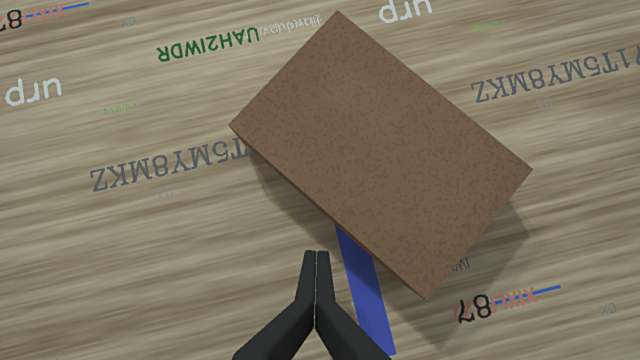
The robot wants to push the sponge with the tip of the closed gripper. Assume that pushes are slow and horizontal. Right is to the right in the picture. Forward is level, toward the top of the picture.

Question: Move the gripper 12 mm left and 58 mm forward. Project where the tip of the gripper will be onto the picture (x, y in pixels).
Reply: (287, 116)

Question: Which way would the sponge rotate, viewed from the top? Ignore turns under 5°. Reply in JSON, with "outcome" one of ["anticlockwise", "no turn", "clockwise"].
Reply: {"outcome": "clockwise"}

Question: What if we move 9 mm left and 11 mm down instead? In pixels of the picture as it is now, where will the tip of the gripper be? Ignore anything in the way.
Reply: (294, 262)

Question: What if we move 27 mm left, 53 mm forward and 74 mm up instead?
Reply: (179, 25)

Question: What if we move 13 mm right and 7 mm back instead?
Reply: (349, 284)

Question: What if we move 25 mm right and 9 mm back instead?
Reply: (382, 290)
